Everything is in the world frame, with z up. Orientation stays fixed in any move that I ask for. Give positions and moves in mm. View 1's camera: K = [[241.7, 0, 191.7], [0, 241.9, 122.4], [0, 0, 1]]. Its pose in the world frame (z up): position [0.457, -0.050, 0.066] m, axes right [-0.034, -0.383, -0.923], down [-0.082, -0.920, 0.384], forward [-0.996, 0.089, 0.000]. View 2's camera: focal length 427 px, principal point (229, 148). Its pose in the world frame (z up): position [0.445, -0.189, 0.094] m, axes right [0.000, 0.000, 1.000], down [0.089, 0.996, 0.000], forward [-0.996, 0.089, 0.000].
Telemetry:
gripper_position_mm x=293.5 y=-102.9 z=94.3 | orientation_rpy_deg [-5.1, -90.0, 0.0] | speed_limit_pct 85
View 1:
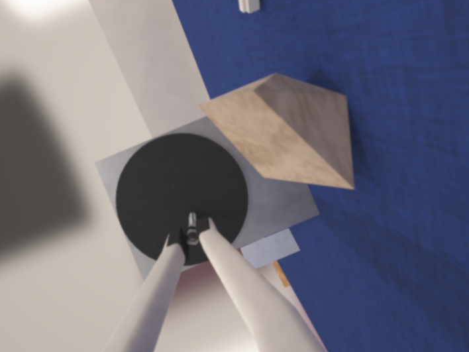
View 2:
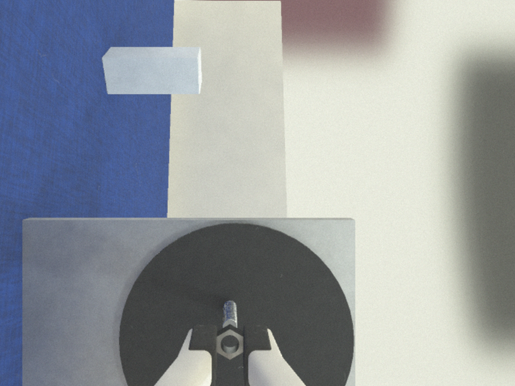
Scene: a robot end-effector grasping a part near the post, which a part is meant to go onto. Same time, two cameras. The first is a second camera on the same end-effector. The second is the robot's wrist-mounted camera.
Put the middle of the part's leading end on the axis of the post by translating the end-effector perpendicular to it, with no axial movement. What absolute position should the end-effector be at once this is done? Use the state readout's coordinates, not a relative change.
x=293.5 y=-103.3 z=94.3
